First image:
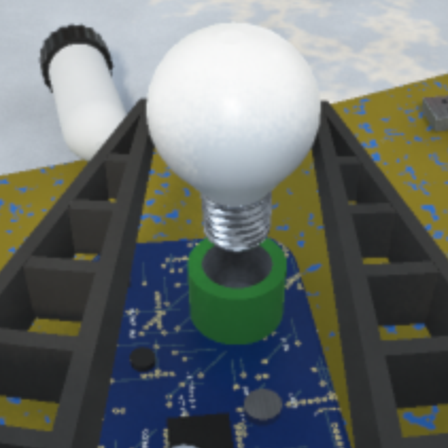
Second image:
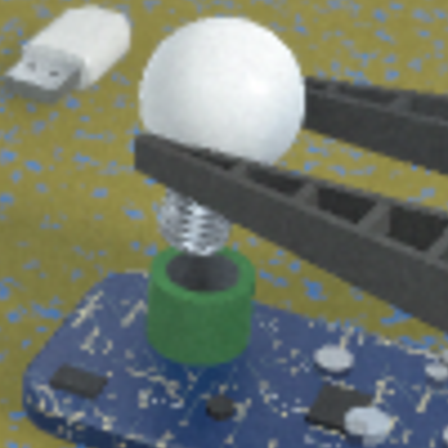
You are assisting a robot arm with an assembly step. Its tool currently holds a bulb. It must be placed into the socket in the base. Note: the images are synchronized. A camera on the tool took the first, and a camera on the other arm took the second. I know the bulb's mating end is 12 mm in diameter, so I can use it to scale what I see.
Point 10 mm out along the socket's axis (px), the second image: (207,221)
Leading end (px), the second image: (193,233)
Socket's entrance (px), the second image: (203,271)
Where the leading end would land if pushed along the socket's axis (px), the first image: (237,254)
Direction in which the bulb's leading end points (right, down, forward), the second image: [-0.19, 0.85, 0.50]
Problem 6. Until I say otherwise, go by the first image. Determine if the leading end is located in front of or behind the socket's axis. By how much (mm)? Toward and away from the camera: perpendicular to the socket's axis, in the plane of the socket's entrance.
Behind, 2 mm
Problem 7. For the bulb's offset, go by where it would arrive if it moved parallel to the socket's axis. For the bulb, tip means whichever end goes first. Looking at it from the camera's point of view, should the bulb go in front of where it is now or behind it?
front
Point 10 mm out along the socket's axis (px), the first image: (237,222)
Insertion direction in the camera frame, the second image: [-0.09, 0.90, 0.43]
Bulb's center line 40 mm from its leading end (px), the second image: (237,31)
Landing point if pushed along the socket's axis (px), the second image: (190,266)
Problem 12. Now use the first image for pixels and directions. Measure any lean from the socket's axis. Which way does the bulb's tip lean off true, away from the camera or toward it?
Away
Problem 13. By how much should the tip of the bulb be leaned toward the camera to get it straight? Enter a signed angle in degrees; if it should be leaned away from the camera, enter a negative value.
7°
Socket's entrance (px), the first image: (237,263)
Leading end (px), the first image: (237,227)
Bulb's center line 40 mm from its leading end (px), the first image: (230,37)
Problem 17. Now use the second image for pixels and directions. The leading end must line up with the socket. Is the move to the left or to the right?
Right
